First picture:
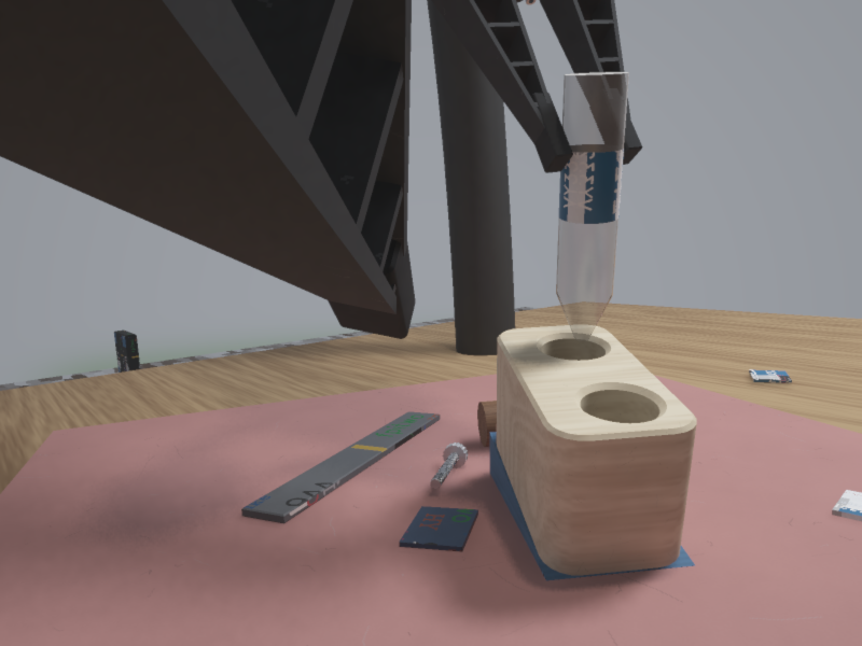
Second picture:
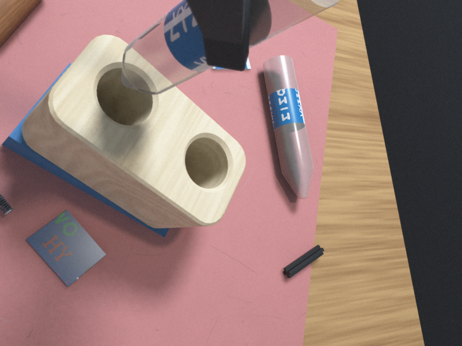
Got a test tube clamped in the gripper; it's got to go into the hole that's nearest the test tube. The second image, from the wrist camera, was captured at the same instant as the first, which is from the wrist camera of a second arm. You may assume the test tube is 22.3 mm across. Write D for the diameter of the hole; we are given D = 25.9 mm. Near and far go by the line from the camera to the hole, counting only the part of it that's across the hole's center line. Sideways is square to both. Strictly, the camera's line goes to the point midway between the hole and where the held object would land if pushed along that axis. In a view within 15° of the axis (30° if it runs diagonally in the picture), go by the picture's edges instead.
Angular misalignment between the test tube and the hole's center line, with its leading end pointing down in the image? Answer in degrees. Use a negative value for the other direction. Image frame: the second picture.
-2
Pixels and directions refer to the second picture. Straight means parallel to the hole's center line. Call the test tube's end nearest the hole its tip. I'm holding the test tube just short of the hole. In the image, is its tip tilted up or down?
Up
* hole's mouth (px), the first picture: (573, 345)
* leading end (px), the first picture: (581, 338)
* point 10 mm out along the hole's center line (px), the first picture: (574, 322)
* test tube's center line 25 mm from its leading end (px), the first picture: (584, 281)
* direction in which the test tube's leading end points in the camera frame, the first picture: [0.04, 0.92, 0.38]
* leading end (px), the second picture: (127, 81)
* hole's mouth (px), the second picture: (127, 95)
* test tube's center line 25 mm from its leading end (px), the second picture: (155, 63)
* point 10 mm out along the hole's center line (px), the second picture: (137, 88)
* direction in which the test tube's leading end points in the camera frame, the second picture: [-0.63, 0.10, 0.77]
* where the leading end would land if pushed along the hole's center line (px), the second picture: (126, 81)
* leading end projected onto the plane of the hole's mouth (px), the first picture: (581, 341)
